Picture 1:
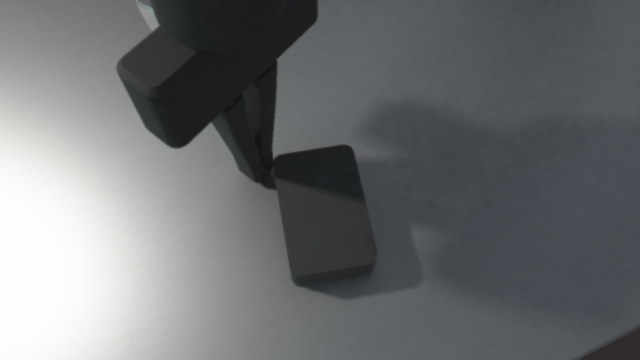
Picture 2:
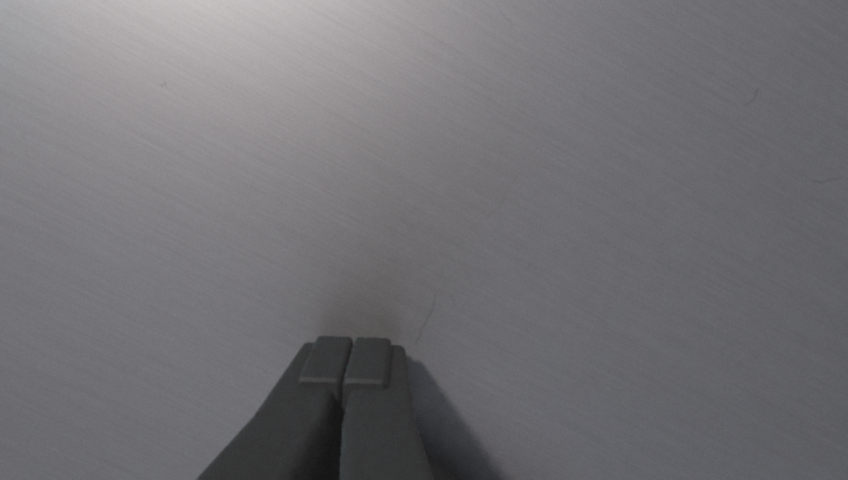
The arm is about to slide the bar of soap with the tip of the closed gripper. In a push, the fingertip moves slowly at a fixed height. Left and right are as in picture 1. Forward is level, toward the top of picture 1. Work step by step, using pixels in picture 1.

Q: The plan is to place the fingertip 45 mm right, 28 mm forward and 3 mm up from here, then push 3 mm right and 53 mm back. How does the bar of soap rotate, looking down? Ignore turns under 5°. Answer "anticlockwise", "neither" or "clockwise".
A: Center of mass: [323, 214]
Path: [316, 132] to [321, 197]
Looking along the push, its line passes 1 mm right of the center of mass.
That leaves almost no lever to turn it.
Answer: neither
